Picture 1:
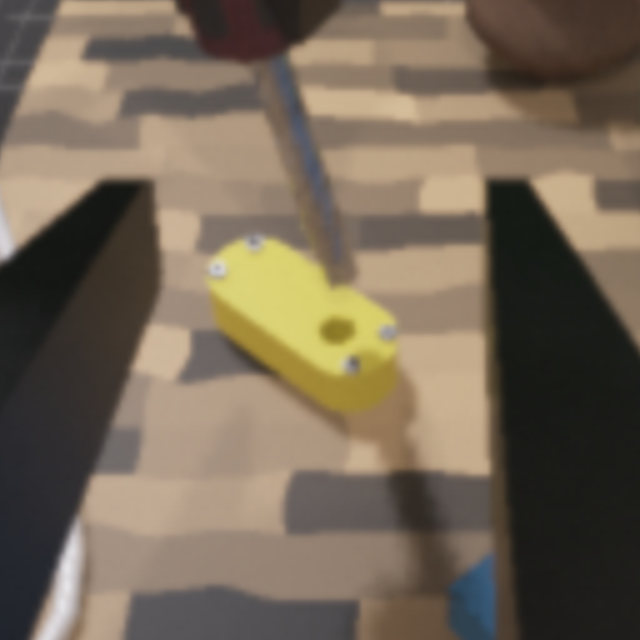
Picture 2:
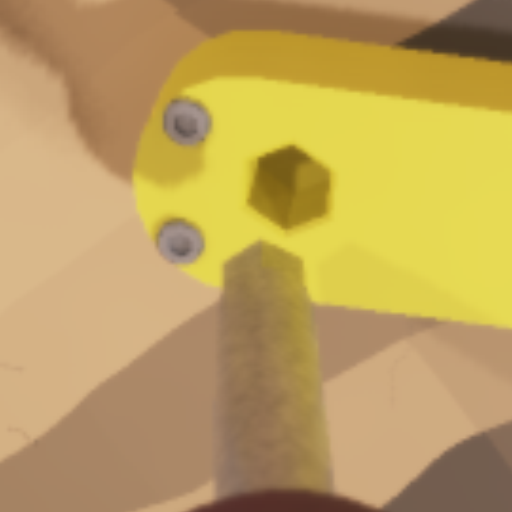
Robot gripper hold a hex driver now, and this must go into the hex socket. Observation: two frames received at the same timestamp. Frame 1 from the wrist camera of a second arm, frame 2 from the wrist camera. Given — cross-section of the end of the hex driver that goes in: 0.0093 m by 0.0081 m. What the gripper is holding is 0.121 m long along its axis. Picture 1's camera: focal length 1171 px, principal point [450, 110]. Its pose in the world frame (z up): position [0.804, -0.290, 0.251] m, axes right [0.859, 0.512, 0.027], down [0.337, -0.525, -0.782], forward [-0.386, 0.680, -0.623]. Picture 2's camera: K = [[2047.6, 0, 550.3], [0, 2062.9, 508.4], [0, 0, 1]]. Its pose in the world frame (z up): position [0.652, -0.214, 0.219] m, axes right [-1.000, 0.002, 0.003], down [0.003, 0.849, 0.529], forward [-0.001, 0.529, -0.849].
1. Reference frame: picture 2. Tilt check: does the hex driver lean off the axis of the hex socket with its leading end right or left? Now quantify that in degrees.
left, 5 degrees

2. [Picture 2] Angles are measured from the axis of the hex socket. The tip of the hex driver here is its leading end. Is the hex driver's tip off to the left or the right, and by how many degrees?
The left, 5°

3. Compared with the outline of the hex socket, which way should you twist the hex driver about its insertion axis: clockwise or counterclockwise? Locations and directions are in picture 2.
Twist it clockwise.

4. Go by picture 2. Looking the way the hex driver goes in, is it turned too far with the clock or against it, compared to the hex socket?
Against it

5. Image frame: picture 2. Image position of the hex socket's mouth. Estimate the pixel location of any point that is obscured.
[287, 190]

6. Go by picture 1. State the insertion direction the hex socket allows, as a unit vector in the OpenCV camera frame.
[-0.03, 0.78, 0.62]

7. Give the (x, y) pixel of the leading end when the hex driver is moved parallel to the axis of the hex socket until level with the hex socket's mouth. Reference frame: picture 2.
[283, 206]

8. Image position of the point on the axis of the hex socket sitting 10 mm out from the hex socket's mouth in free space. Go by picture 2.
[277, 228]

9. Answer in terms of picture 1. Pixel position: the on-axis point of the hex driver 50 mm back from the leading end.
[292, 131]

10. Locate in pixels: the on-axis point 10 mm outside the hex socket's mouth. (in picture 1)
[336, 304]

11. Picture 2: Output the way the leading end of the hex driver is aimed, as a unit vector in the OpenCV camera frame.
[-0.14, -0.41, 0.90]

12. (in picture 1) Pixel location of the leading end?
[341, 277]

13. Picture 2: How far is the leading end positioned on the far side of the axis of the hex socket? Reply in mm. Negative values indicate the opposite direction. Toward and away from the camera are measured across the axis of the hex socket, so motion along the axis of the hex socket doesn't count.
1.9

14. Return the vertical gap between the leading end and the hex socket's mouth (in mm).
18.5 mm

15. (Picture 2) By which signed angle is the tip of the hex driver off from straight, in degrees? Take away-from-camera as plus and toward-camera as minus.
+9°

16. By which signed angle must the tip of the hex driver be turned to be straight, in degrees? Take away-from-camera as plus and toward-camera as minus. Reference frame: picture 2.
-9°

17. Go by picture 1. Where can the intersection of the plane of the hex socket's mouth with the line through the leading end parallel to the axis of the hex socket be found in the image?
[343, 326]

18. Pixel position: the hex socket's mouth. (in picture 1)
[337, 330]

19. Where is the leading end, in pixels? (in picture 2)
[263, 281]

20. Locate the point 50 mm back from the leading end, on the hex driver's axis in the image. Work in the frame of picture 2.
[274, 483]
